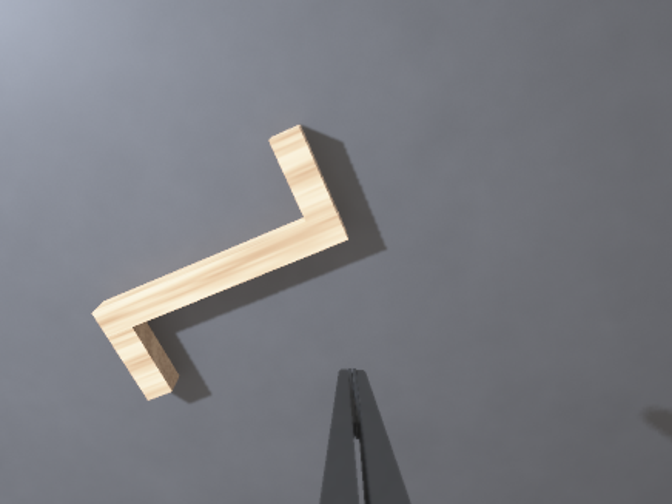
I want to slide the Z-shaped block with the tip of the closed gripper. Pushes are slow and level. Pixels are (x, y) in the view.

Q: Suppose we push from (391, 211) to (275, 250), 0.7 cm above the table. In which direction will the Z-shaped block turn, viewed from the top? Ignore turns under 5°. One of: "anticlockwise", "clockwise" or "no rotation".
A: no rotation

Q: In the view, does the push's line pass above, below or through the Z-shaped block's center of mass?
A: Through it

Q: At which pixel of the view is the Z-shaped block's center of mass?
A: (218, 272)

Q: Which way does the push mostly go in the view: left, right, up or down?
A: left
